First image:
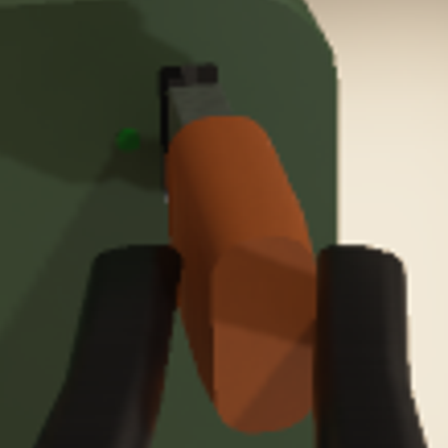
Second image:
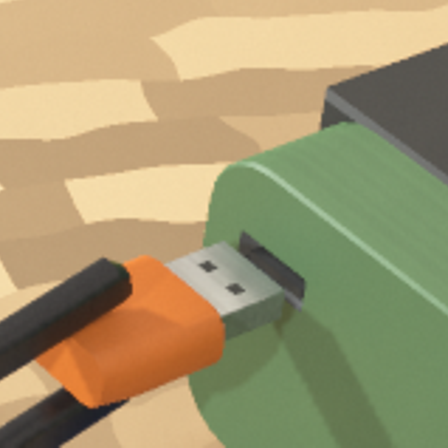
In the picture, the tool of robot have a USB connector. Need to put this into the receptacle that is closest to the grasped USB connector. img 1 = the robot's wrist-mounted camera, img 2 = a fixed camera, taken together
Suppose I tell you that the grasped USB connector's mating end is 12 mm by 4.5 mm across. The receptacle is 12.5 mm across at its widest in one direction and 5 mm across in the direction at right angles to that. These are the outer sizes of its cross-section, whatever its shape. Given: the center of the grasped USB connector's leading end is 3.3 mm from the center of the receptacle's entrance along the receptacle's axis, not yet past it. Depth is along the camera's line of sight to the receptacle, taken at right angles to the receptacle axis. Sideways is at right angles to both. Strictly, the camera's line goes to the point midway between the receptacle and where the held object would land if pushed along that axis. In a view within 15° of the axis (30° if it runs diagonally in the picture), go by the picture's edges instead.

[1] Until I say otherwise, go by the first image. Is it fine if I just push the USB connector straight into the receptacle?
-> Yes. It's lined up and straight, so slide it straight in.
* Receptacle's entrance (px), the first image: (190, 133)
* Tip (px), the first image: (196, 151)
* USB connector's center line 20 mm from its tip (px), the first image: (237, 262)
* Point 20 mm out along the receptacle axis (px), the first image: (230, 240)
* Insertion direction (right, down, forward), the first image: [-0.23, -0.44, 0.87]
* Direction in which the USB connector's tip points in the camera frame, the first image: [-0.23, -0.45, 0.86]
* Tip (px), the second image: (252, 278)
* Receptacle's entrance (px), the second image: (271, 270)
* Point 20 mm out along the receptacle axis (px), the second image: (151, 318)
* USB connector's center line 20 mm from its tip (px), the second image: (132, 327)
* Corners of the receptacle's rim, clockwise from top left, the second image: (241, 228), (306, 280), (300, 313), (236, 260)
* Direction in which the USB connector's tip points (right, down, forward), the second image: [0.80, -0.18, 0.58]
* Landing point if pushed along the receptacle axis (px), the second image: (271, 271)
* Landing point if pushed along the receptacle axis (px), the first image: (190, 135)
